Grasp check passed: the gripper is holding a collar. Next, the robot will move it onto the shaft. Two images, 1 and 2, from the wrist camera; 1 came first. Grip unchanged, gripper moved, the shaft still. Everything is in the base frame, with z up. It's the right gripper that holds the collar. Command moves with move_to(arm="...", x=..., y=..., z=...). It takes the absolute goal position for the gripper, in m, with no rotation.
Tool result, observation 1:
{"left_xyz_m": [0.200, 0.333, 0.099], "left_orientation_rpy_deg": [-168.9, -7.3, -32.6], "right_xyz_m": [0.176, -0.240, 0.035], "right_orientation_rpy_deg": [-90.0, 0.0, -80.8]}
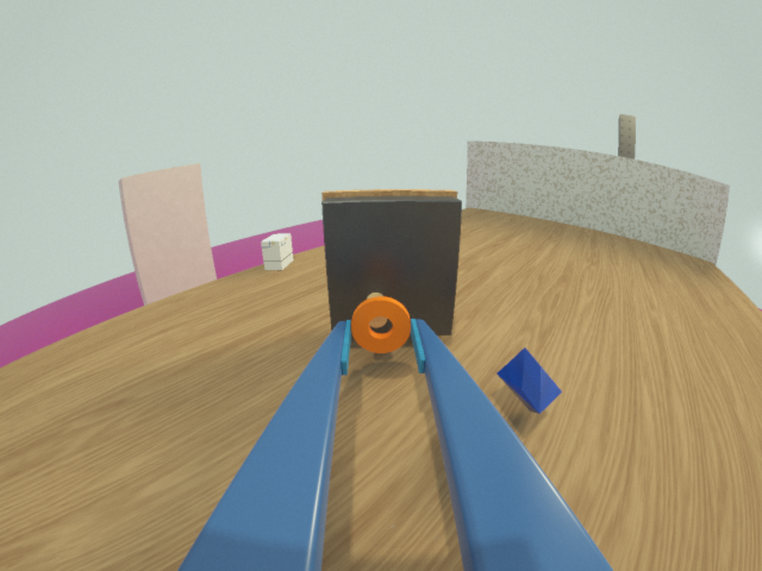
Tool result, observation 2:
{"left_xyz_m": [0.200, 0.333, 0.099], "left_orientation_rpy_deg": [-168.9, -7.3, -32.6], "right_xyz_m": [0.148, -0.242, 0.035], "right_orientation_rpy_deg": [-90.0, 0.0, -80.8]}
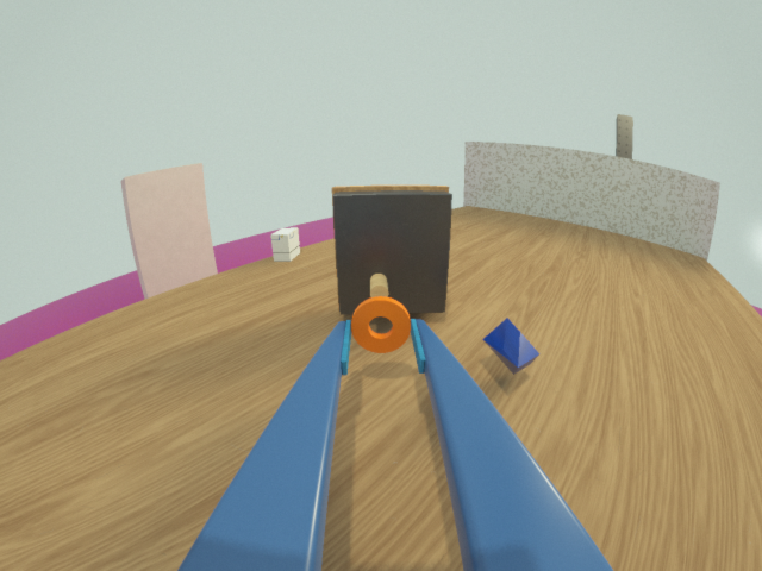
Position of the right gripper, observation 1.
[0.176, -0.240, 0.035]
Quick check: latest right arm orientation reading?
[-90.0, 0.0, -80.8]
